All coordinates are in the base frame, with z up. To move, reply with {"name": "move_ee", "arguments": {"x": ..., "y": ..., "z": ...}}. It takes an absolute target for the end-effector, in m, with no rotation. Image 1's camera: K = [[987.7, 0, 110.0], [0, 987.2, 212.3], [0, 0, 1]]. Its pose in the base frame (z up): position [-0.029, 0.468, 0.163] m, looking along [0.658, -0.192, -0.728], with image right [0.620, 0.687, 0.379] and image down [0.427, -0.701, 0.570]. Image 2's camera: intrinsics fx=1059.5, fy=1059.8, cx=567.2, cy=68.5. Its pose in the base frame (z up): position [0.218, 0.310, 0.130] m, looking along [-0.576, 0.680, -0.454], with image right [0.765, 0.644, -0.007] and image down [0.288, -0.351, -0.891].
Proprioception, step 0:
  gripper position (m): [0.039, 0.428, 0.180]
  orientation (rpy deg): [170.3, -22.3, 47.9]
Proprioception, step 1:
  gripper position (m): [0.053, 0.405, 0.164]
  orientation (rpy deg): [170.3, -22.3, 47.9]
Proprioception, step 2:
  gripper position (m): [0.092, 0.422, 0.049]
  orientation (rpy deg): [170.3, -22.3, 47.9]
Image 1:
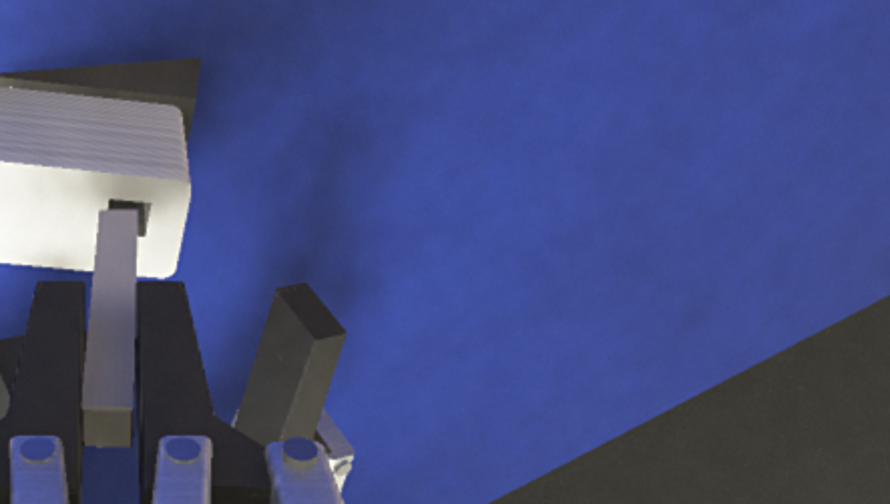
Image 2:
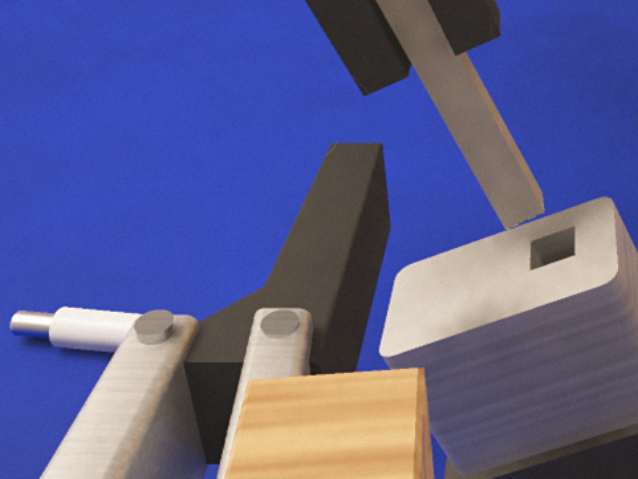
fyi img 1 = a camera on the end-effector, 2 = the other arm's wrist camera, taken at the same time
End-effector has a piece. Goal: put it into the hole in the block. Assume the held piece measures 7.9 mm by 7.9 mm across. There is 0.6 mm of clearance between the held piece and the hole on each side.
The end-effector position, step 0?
[0.039, 0.428, 0.180]

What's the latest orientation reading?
[170.3, -22.3, 47.9]

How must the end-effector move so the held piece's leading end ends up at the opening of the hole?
{"name": "move_ee", "arguments": {"x": 0.098, "y": 0.423, "z": 0.043}}

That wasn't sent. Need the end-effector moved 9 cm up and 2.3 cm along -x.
{"name": "move_ee", "arguments": {"x": 0.069, "y": 0.422, "z": 0.139}}
